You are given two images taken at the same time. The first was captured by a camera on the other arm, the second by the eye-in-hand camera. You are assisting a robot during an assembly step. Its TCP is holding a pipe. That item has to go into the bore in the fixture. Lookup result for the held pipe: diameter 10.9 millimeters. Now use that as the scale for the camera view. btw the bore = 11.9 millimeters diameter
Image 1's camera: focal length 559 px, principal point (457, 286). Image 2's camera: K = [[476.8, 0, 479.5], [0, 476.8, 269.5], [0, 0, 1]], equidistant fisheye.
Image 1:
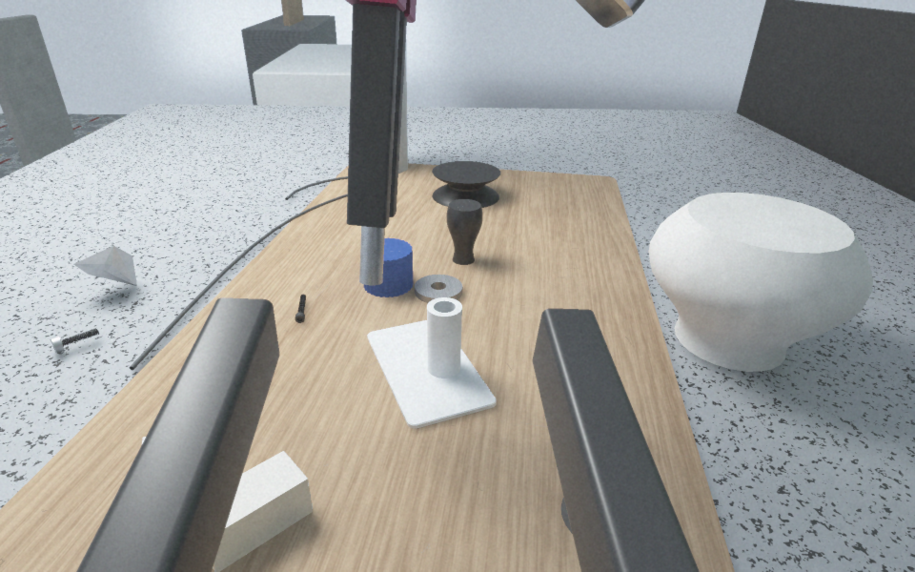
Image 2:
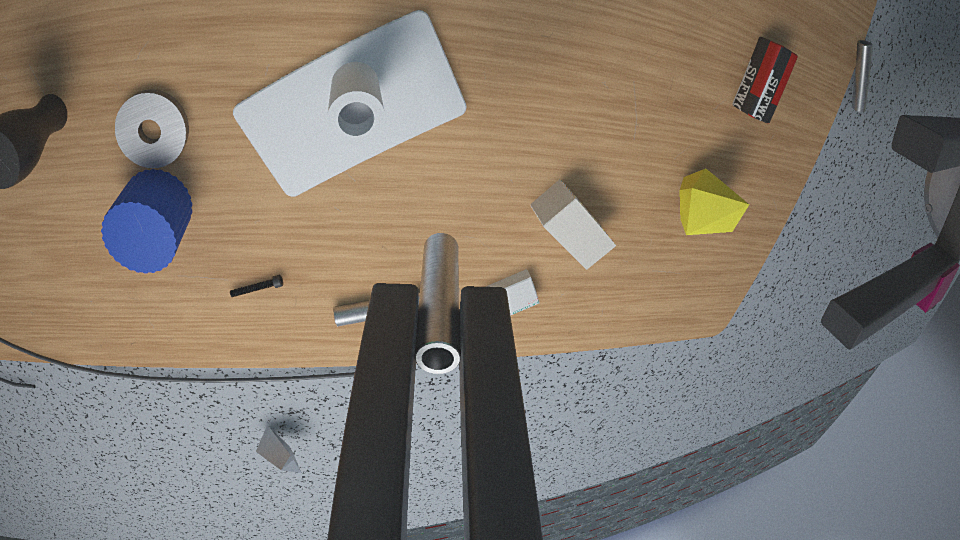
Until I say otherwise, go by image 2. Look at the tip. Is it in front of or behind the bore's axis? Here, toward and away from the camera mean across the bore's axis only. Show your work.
Image 2: tip at (441, 247), bore at (356, 119)
Image 1: tip at (370, 281), bore at (444, 306)
Let g be the gap along the axis, d the offset away from image 2's camera, and s the offset to the right in image 2
s ≈ 18.1 mm
In image 2 it looks 41.5 mm out along the axis: 0.34 g + 0.93 d - 0.16 s = 41.5
In image 1 it looks 11.7 mm out along the axis: 0.85 g - 0.06 d - 0.53 s = 11.7
Solving: g = 27.7 mm, d = 37.6 mm
Answer: behind
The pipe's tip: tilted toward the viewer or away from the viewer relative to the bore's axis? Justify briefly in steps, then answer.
Tip at (441, 247)
30 mm back along its center line: (439, 307)
If it were straight, that would be at (461, 312)
The difference has a component of 7.7 px toward the viewer
At about 2.66 px/mm, that's 7.7 / 2.66 = 2.9 mm
Its tail end leans asin(2.9 / 30) = 6° that way, so its tip points away from the viewer
Answer: away
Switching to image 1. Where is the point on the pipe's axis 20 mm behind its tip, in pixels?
(372, 240)
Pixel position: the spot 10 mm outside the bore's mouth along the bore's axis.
(444, 290)
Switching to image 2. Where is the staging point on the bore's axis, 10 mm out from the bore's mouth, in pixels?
(356, 130)
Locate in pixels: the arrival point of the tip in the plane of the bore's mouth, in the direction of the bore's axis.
(427, 203)
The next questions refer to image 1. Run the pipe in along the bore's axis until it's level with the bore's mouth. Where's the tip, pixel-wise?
(374, 329)
